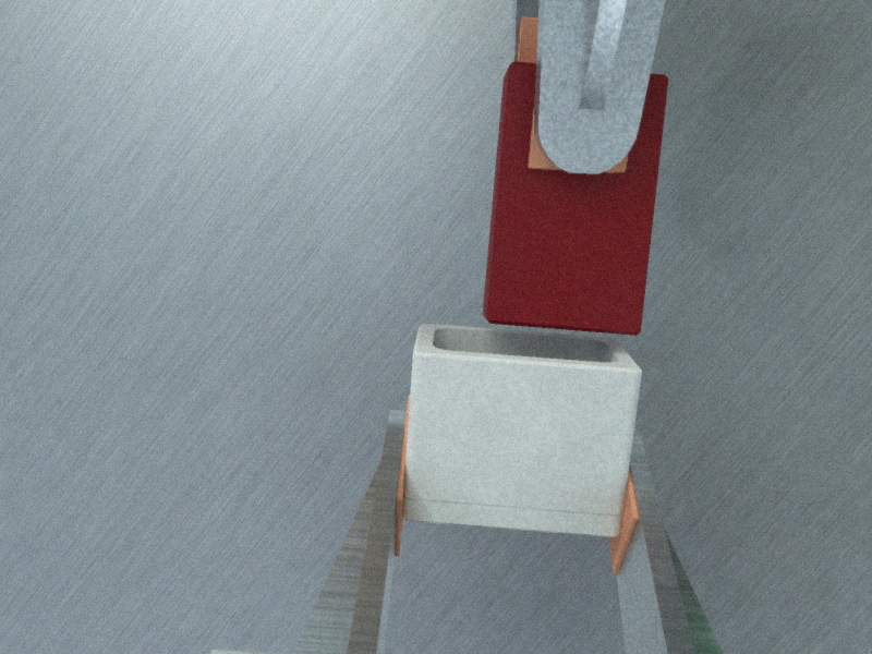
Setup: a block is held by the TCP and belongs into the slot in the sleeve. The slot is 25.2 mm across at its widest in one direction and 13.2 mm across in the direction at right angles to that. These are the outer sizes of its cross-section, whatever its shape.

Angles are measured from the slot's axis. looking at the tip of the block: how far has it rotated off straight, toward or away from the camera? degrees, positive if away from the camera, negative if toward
-7°
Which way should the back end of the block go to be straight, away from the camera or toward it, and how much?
Toward the camera, 7 degrees.
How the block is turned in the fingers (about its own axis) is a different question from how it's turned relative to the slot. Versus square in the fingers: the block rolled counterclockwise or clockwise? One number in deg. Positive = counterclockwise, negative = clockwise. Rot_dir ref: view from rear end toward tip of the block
-7
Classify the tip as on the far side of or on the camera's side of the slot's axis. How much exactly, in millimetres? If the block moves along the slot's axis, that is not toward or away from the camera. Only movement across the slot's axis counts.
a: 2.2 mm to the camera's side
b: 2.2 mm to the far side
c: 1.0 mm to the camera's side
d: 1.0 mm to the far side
b
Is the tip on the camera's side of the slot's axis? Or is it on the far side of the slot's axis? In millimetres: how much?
Far side, 2.2 mm
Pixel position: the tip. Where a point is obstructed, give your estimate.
(558, 326)
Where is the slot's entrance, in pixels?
(522, 344)
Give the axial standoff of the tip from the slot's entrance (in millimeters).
2.6 mm
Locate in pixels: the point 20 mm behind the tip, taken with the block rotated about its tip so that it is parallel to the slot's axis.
(574, 183)
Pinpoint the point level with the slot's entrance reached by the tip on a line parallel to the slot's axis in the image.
(556, 344)
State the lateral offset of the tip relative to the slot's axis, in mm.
5.2 mm
